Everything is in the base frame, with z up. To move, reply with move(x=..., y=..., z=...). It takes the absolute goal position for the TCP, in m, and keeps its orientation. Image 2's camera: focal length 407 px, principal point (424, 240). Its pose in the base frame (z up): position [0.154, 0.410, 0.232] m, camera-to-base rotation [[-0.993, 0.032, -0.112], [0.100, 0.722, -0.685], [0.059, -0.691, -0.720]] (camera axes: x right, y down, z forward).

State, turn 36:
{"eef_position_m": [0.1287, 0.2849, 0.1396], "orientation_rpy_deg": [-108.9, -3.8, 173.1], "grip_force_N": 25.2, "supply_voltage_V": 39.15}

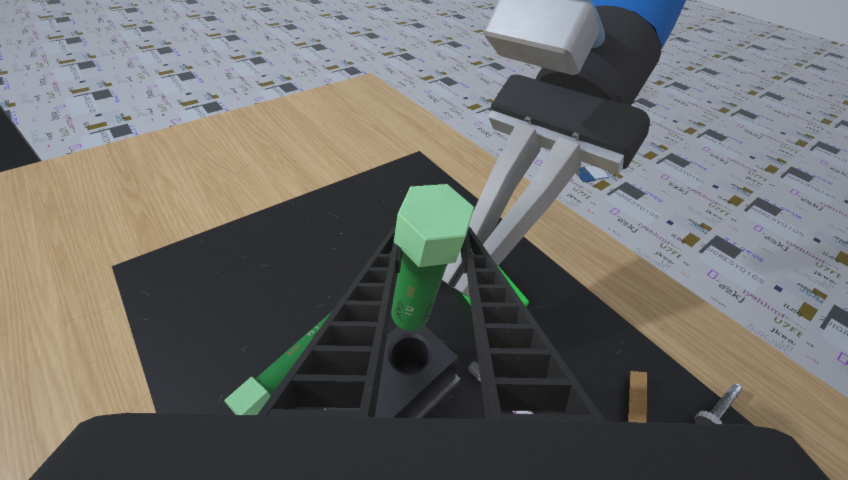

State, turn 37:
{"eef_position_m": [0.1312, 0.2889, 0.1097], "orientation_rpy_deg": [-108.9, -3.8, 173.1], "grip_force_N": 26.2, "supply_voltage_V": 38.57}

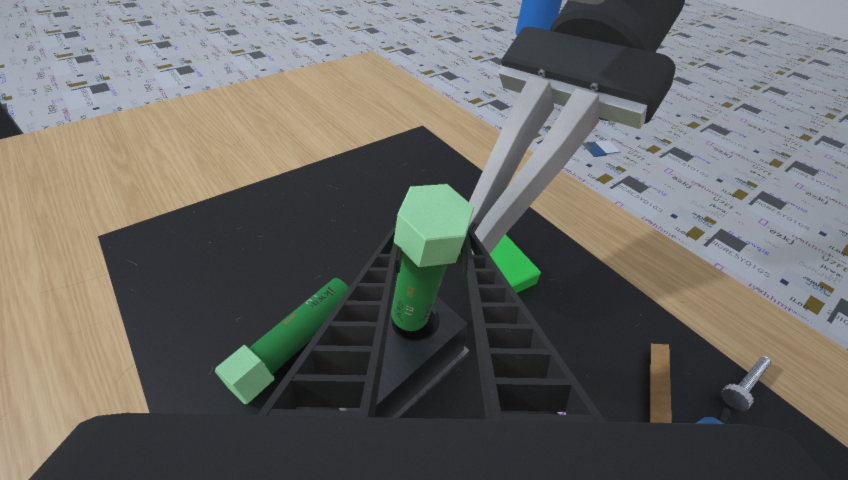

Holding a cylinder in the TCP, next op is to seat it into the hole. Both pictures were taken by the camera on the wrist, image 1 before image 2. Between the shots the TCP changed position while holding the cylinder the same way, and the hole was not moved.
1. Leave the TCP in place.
move(x=0.1312, y=0.2889, z=0.1097)
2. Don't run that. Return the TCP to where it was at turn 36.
move(x=0.1287, y=0.2849, z=0.1396)
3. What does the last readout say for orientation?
[-108.9, -3.8, 173.1]
